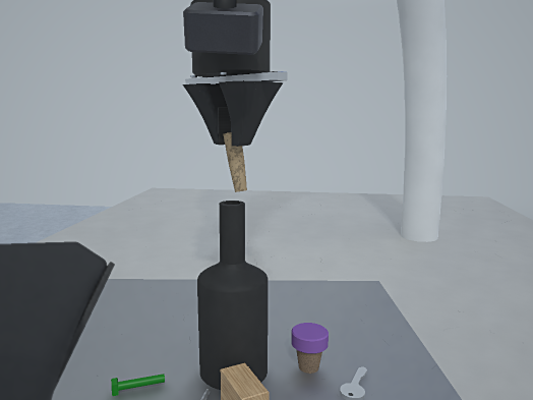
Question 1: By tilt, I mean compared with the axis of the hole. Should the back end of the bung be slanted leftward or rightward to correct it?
It should be slanted rightward.

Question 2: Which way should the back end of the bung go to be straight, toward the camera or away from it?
Toward the camera, by 8°.

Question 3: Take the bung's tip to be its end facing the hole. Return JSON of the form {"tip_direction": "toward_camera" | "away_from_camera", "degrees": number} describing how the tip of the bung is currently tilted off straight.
{"tip_direction": "toward_camera", "degrees": 8}

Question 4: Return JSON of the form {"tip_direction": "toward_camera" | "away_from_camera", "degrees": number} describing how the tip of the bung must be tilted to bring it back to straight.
{"tip_direction": "away_from_camera", "degrees": 8}

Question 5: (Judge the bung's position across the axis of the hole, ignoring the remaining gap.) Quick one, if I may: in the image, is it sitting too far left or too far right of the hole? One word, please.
right

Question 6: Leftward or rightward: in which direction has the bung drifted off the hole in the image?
Rightward
